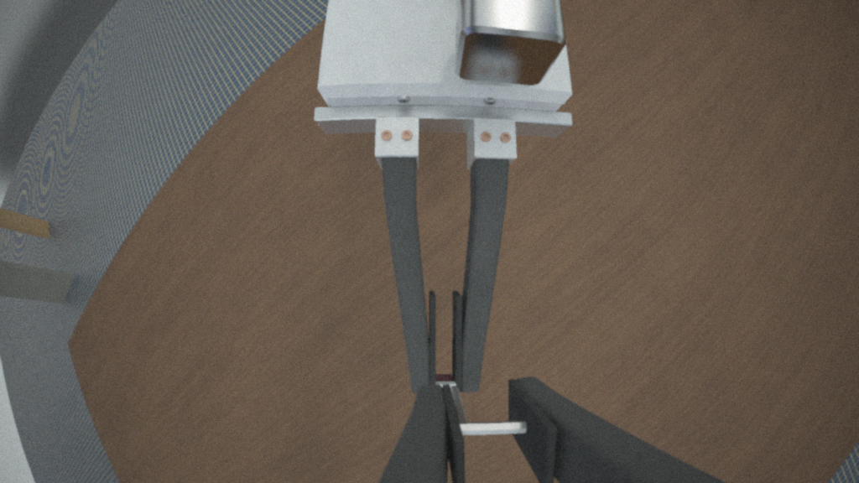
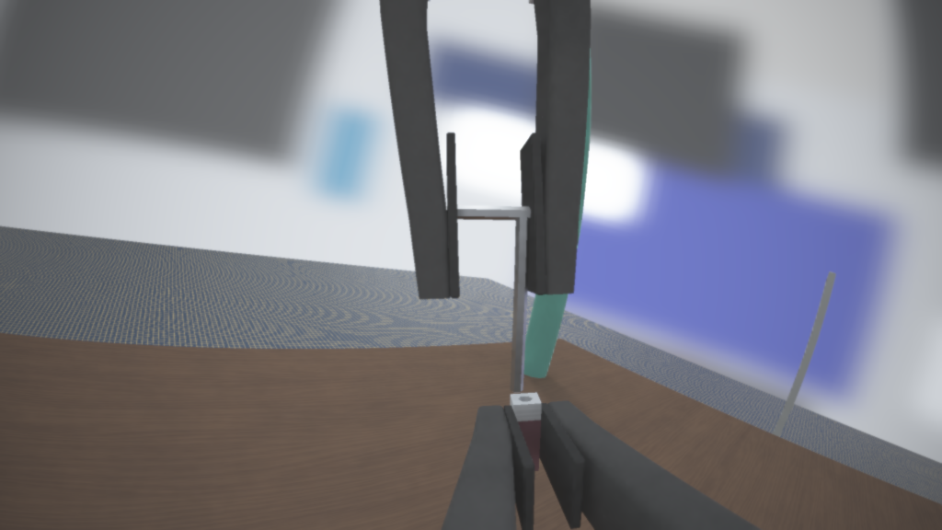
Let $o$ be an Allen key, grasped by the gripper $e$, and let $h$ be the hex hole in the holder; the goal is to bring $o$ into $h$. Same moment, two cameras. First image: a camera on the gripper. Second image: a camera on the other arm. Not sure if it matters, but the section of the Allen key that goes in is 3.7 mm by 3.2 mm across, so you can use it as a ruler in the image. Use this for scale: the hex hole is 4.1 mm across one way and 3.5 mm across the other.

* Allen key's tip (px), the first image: [454, 389]
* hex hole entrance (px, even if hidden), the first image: [446, 393]
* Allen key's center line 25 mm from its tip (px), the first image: [457, 405]
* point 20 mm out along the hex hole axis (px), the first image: [449, 405]
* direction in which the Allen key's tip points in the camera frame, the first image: [0.00, 0.16, 0.99]
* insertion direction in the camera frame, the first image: [-0.04, 0.16, 0.99]
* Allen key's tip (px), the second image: [516, 390]
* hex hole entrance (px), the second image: [525, 398]
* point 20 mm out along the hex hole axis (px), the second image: [526, 333]
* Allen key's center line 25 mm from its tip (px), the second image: [520, 304]
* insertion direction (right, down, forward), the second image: [0.02, 0.99, 0.13]
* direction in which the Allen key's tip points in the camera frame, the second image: [-0.02, 0.99, 0.12]
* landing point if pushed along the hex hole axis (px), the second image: [516, 402]
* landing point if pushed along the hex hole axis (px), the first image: [453, 387]

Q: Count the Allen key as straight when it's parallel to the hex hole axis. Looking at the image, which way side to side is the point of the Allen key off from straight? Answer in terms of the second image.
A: Left

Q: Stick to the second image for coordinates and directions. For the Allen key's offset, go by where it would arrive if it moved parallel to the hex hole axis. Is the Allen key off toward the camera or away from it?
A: toward

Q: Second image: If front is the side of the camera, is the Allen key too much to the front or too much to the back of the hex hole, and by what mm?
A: Too much to the front, 2.6 mm.

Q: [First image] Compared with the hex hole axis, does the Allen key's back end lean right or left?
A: left

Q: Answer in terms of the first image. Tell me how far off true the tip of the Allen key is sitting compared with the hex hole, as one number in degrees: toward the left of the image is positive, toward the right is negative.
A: -2.3°

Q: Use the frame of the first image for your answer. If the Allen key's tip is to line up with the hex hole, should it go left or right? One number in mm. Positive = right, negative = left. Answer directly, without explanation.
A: -2.9

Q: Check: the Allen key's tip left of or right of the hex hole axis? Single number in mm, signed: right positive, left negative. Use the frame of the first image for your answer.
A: 2.9
